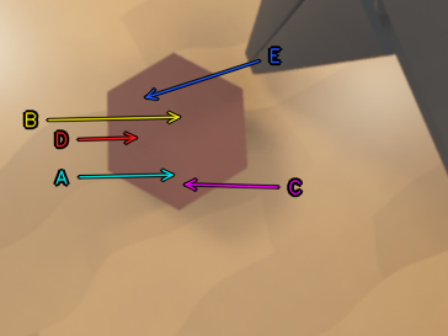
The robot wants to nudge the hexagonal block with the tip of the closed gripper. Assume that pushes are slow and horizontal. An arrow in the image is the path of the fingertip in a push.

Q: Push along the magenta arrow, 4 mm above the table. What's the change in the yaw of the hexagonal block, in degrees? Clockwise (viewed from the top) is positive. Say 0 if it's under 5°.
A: 27
